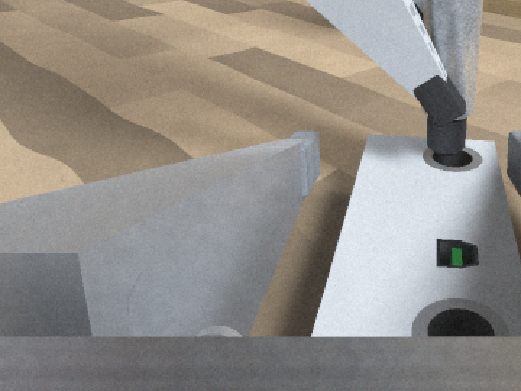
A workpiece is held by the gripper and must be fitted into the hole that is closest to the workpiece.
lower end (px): (445, 148)
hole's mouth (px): (452, 157)
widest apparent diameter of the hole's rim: 41 px
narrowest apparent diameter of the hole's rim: 19 px
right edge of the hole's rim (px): (472, 159)
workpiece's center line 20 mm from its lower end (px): (448, 88)
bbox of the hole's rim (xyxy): [432, 148, 472, 167]
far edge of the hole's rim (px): (453, 148)
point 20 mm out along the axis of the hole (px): (457, 96)
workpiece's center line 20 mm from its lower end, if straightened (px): (450, 86)
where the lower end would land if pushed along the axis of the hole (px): (445, 155)

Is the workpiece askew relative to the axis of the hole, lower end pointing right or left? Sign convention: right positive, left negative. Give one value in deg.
+1

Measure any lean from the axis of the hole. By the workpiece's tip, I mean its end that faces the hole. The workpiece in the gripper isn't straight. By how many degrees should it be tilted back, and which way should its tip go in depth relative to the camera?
6°, tip toward the camera

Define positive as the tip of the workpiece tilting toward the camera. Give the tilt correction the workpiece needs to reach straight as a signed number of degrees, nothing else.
6

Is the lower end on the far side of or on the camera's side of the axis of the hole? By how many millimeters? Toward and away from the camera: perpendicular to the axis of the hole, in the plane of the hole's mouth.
1.1 mm to the far side

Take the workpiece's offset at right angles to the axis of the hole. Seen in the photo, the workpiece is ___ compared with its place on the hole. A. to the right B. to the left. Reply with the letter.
B

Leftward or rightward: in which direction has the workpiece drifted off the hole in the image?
Leftward
